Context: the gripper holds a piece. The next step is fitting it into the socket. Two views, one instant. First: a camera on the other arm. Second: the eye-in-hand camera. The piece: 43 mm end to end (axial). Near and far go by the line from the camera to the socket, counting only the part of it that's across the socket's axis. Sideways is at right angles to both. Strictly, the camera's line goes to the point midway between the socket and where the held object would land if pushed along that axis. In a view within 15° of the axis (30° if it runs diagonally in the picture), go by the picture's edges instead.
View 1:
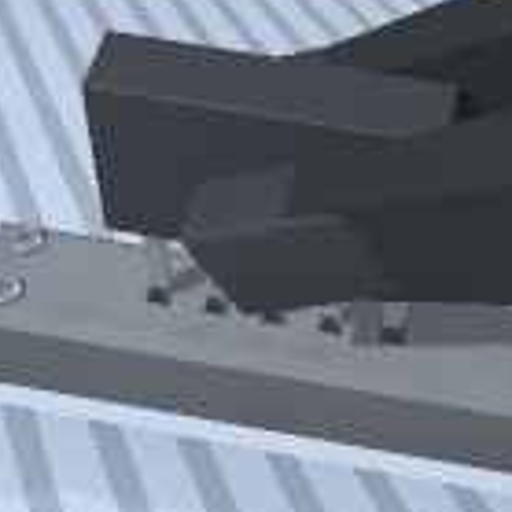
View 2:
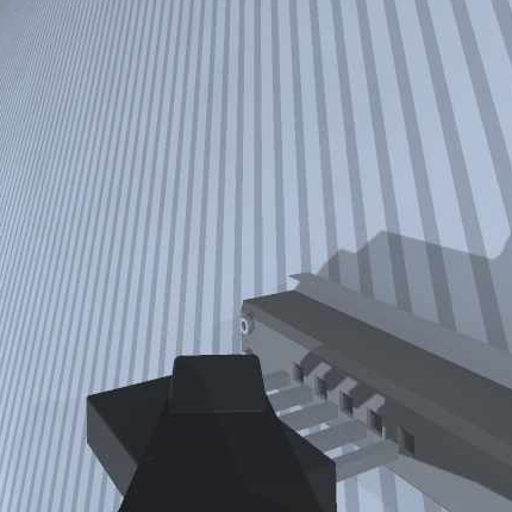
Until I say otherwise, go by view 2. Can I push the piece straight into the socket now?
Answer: Yes. It's lined up and straight, so slide it straight in.
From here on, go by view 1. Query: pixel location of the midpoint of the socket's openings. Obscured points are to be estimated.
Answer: (275, 311)
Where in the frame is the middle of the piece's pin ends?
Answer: (276, 299)
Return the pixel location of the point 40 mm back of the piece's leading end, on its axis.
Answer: (272, 100)
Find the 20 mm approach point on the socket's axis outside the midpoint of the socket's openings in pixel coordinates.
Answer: (272, 223)
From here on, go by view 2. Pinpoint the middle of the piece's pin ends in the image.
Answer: (334, 409)
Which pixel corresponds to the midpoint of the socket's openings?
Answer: (346, 404)
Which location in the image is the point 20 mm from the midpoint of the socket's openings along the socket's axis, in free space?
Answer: (259, 431)
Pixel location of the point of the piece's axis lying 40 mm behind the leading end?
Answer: (140, 470)
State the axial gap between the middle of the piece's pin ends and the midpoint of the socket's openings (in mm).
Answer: 3.1 mm
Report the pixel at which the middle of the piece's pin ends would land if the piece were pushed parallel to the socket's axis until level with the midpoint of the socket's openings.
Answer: (346, 405)
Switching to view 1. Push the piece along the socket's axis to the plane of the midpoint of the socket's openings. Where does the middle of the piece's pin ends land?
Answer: (276, 312)
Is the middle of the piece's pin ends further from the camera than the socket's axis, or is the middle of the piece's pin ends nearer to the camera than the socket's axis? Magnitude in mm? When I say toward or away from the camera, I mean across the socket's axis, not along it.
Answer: Nearer, 0.2 mm
